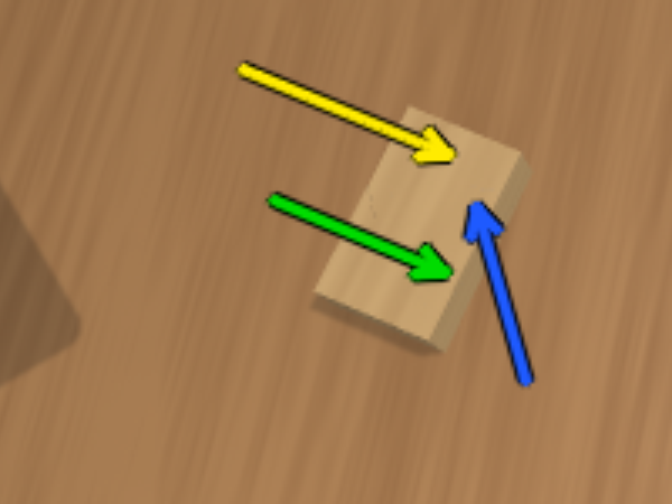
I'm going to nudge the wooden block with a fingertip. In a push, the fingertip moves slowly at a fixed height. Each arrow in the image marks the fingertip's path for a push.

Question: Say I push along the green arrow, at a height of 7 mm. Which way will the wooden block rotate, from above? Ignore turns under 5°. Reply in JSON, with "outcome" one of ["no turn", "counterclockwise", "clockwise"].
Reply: {"outcome": "counterclockwise"}
